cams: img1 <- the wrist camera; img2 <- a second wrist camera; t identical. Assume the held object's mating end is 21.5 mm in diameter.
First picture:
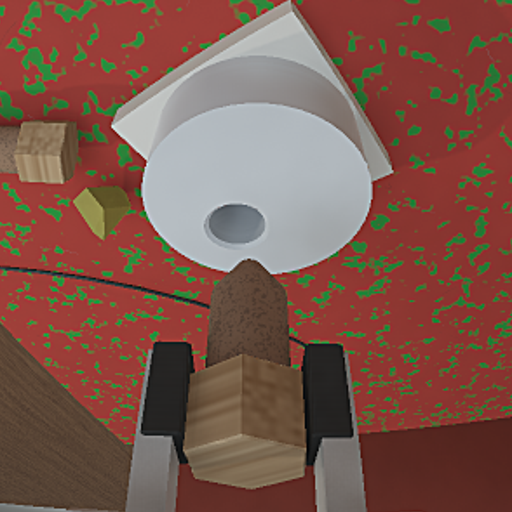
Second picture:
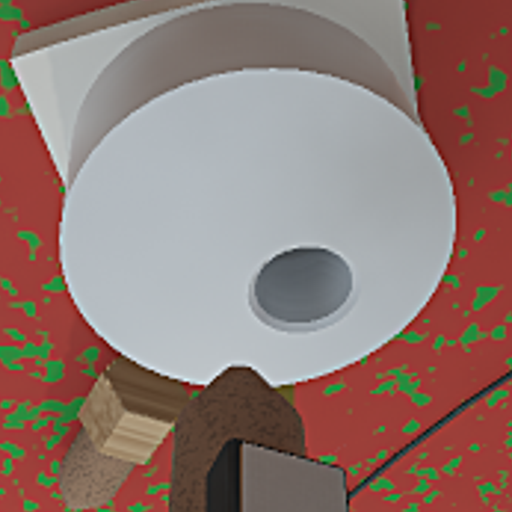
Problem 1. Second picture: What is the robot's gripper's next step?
Tilt the held object's rear end 5 deg right and 3 deg away from the camera, pivoting on its tip. Move the held object 15.7 mm right and 15.6 mm away from the camera. Then guide it straight in.
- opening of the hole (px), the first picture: (236, 227)
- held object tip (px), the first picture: (249, 267)
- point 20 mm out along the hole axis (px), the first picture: (235, 267)
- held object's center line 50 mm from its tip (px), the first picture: (247, 414)
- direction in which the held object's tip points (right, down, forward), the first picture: [0.00, -0.76, 0.65]
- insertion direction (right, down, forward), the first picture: [0.01, -0.82, 0.57]
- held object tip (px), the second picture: (239, 380)
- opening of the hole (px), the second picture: (304, 290)
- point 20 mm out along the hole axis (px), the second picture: (319, 353)
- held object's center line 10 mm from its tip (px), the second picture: (239, 421)
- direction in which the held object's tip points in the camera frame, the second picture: [0.00, -0.76, 0.65]
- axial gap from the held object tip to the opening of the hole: 38.5 mm
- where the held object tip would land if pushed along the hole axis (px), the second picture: (222, 248)
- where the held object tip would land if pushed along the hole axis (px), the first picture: (251, 185)
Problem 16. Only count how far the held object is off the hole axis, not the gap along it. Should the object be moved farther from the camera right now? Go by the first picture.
Yes
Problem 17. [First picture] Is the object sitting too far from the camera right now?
No
